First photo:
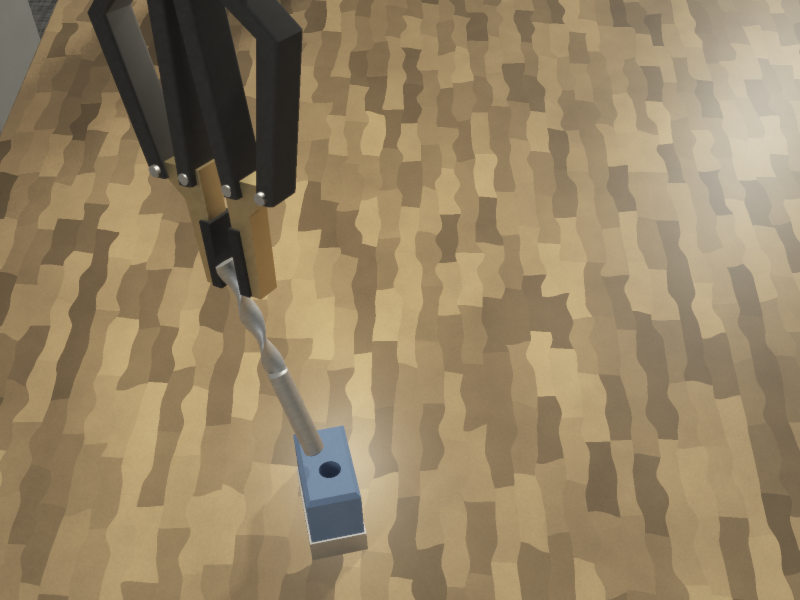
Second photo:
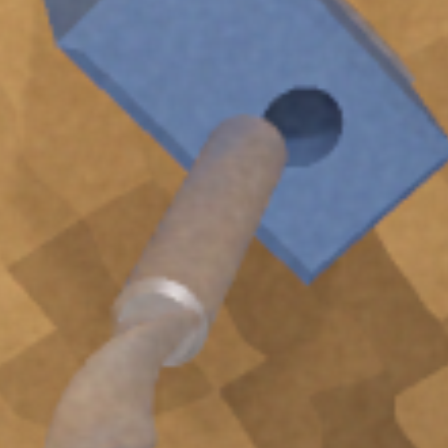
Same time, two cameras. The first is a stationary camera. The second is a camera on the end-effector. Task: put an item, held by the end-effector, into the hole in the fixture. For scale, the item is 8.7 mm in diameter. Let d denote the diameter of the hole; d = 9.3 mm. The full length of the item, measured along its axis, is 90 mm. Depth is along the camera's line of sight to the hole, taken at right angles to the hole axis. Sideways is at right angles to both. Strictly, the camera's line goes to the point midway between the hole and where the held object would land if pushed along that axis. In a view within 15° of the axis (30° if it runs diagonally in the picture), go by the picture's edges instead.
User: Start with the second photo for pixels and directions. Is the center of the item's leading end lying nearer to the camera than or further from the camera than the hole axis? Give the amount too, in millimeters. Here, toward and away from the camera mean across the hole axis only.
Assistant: 4 mm nearer

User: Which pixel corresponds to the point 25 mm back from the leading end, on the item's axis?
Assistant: (195, 251)

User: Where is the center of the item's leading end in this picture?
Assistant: (247, 151)

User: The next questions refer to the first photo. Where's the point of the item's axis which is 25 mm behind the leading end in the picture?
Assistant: (291, 402)

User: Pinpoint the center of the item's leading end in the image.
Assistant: (315, 450)

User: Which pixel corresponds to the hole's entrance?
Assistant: (329, 469)

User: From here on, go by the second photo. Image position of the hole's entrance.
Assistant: (301, 127)

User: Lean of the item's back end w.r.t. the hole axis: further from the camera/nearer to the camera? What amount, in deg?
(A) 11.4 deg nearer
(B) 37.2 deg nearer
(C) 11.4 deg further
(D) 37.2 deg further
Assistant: A

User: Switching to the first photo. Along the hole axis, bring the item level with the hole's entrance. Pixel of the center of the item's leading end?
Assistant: (316, 462)

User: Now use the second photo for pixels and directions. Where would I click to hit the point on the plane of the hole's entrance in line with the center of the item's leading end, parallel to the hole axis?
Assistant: (235, 126)

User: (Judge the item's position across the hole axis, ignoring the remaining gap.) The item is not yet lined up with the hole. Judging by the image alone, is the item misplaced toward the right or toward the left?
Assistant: Toward the left

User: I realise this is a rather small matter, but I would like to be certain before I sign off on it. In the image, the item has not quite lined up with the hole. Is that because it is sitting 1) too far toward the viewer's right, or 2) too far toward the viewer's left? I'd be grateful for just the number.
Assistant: 2

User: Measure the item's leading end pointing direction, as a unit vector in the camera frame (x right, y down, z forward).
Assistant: [0.30, -0.57, 0.77]

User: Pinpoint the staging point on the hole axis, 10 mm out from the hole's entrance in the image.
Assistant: (321, 165)

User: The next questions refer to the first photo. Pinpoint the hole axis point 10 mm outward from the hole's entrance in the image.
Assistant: (327, 453)

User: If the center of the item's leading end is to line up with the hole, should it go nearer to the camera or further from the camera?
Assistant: nearer

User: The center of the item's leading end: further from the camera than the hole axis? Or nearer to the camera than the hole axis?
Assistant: further
